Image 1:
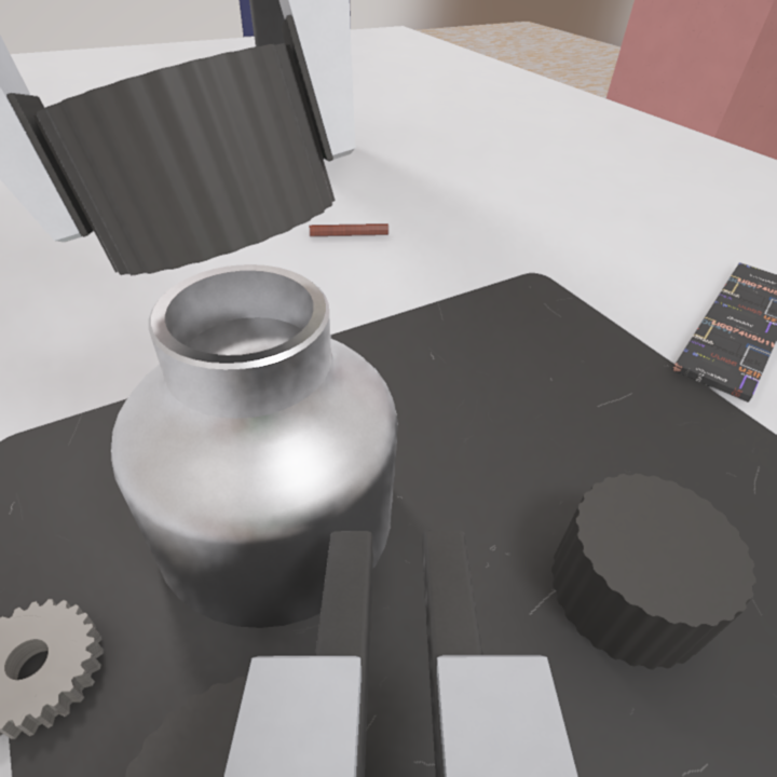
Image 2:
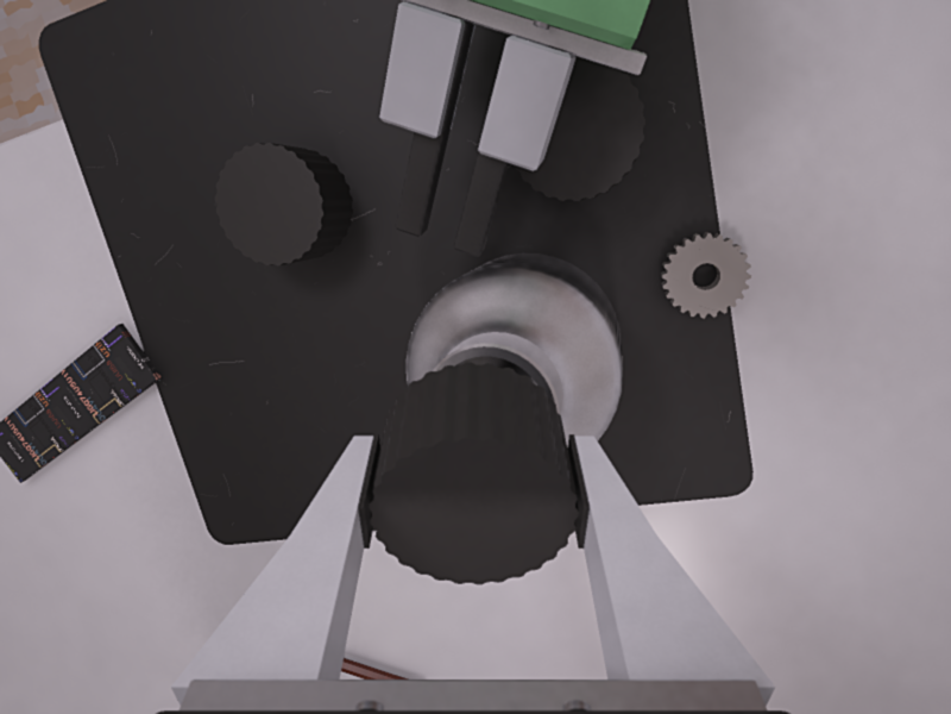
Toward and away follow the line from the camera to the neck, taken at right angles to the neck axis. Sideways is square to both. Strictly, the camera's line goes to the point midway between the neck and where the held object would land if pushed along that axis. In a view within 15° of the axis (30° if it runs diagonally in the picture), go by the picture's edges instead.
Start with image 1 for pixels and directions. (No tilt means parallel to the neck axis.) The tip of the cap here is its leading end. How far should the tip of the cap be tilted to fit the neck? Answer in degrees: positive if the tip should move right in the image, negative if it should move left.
-12°
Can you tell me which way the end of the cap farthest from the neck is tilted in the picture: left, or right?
Left
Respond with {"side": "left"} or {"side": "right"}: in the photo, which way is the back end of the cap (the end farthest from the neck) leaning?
{"side": "left"}
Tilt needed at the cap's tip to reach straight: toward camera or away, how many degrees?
Away, 18°
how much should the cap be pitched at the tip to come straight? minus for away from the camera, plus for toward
-18°
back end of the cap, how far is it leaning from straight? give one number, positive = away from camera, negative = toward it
+18°
